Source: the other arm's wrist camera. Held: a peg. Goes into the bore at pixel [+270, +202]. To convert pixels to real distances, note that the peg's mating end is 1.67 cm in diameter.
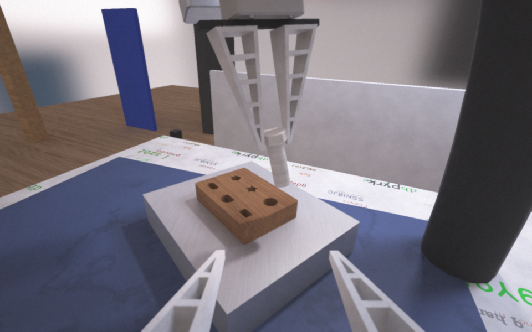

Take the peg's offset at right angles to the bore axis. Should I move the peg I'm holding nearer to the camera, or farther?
I should move it farther.
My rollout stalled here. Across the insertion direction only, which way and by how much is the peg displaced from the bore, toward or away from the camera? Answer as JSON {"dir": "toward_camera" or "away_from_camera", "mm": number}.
{"dir": "toward_camera", "mm": 20}
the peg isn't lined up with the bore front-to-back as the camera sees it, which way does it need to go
back, away from the camera
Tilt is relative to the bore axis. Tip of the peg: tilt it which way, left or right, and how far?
13° to the left
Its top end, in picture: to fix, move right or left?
right
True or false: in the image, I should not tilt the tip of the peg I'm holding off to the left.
False
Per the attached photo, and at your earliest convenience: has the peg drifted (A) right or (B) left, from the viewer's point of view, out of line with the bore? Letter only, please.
A
